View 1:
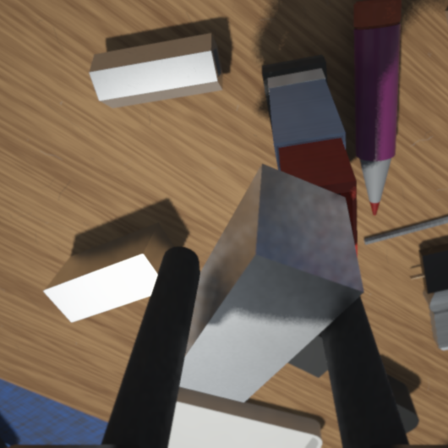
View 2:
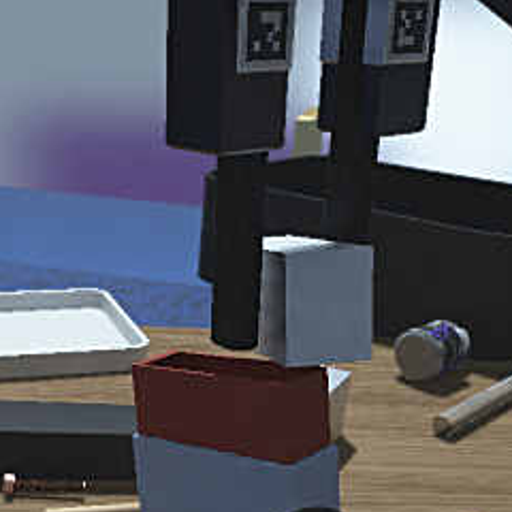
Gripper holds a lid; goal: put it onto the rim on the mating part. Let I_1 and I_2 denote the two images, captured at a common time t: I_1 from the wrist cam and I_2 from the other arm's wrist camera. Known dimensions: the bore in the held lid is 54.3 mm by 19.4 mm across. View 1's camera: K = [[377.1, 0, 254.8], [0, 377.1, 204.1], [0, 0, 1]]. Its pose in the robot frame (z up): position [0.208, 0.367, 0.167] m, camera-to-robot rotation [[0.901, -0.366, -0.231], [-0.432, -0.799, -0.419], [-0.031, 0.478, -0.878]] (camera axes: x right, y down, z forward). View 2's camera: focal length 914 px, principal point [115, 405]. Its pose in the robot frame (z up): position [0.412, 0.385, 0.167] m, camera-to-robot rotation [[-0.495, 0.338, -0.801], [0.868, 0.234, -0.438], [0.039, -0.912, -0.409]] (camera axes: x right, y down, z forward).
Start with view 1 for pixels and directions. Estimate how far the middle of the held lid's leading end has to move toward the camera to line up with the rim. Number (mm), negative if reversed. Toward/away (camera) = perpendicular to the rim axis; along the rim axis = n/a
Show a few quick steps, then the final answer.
View 1: leading end at [255, 252], rim at [325, 257]
View 2: leading end at [289, 346], rim at [224, 365]
Let g be the gap along the axis, d the offset away from view 1's camera, and s the offset to the right in view 1
s ≈ -20.1 mm
In view 1 it looks -4.6 mm out along the axis: 0.75 g + 0.65 d + 0.08 s = -4.6
In view 2 it looks 18.4 mm across the axis (right is positive): -0.74 d - 0.68 s = 18.4
Solving: g = 1.6 mm, d = -6.4 mm
Answer: -6.4
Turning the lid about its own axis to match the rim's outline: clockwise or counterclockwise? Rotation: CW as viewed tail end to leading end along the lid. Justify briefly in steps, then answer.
Across its leading end, its midline runs from [218, 239] to [290, 264]
Matched to the rim, that would run from [217, 255] to [294, 249]
So it's rolled about 35° clockwise
Answer: Counterclockwise
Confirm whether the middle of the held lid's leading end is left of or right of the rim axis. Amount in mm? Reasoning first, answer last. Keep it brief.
Leading end at [255, 252], rim at [325, 257]
Gap along the axis ≈ 1.6 mm
Pushed straight on, it lands at [255, 248]
Its miss has a component of 69.5 px left
Scale that way ≈ 3.45 px/mm
Offset = 69.5 / 3.45 = 20.1 mm
Answer: Left, 20.1 mm
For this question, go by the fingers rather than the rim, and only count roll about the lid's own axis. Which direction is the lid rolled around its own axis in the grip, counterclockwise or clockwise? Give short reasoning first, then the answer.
Across its leading end, its midline runs from [218, 239] to [290, 264]
Square in the fingers, that would run from [215, 250] to [294, 254]
So it's rolled about 24° clockwise
Answer: Clockwise
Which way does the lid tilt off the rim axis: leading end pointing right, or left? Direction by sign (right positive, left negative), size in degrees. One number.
3
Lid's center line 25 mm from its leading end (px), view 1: [249, 332]
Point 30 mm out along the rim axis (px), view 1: [345, 353]
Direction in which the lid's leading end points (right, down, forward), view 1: [0.05, -0.65, 0.76]
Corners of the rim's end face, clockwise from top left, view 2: [131, 364], [173, 350], [327, 367], [286, 384]
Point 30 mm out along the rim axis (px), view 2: [216, 255]
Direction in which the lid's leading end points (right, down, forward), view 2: [0.06, 0.97, 0.24]
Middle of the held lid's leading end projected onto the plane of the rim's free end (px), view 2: [289, 351]
